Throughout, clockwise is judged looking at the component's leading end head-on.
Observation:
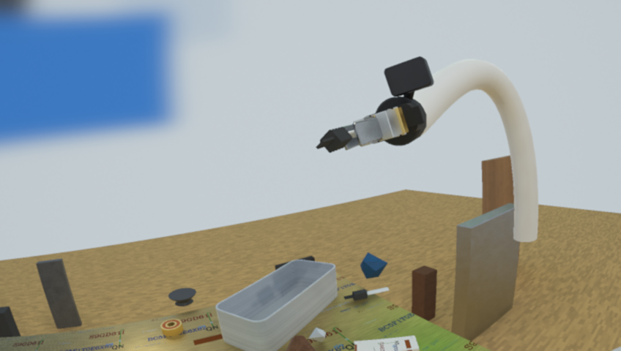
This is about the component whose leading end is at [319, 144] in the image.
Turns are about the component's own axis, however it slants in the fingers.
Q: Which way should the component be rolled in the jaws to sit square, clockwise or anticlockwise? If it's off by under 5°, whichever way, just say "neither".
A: Clockwise
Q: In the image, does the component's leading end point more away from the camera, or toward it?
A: Toward
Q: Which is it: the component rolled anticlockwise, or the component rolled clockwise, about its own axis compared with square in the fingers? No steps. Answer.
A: Anticlockwise
